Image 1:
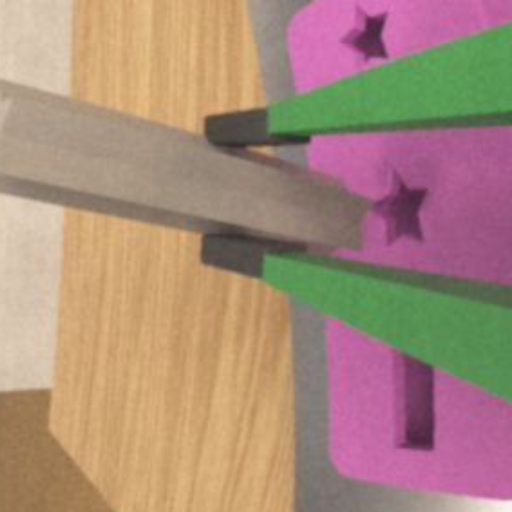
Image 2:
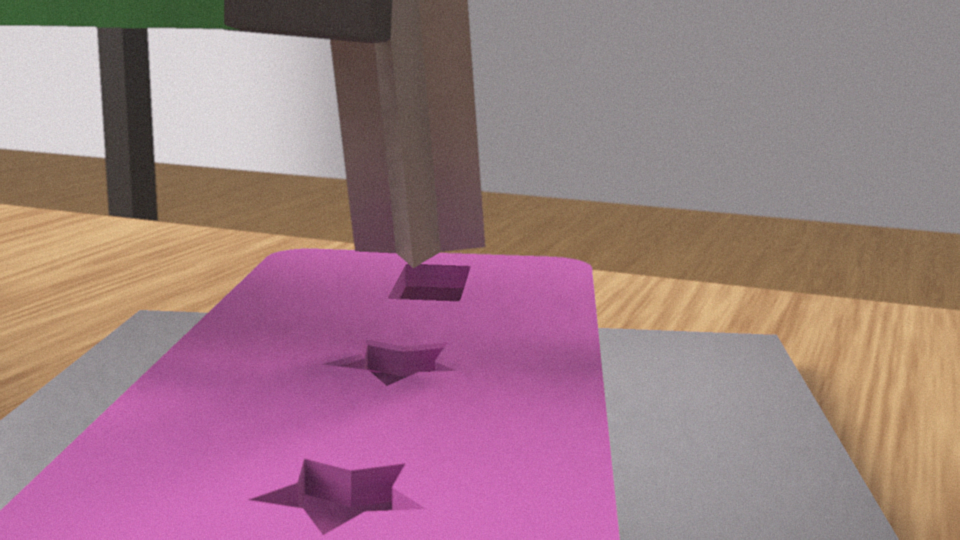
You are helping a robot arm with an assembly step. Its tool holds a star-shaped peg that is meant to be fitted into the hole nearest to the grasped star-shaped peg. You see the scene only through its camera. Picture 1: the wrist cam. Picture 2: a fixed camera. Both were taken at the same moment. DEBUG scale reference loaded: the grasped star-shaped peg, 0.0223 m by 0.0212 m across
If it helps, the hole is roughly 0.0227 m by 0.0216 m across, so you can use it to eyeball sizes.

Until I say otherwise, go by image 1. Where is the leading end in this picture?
[343, 220]
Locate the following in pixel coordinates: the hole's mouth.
[398, 210]
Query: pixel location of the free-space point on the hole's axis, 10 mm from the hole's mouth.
[377, 209]
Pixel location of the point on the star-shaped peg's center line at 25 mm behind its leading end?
[279, 204]
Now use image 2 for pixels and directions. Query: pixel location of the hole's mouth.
[398, 359]
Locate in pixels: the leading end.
[422, 241]
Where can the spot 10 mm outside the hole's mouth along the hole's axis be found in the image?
[398, 304]
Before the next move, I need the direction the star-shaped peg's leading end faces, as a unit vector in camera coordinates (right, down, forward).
[0.07, 0.92, 0.39]
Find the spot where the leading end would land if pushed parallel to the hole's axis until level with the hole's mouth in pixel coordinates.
[421, 356]
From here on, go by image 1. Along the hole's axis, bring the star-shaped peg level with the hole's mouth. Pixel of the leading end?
[390, 220]
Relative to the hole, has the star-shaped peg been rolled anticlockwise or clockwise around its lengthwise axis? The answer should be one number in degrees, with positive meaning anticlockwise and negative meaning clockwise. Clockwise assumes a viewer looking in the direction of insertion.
-1
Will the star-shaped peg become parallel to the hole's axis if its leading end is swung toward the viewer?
Yes
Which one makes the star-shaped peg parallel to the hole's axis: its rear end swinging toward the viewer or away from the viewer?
Away
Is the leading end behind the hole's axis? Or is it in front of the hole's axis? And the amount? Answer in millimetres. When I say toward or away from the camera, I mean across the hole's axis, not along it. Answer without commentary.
Behind, 3.4 mm
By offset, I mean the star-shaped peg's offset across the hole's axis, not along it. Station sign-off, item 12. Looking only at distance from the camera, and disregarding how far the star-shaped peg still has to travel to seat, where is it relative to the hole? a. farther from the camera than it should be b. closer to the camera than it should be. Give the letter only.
a
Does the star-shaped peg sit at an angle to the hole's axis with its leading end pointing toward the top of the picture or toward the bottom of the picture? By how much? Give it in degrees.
Down, 9 degrees
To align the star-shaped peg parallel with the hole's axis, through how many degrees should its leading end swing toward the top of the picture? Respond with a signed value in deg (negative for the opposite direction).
9
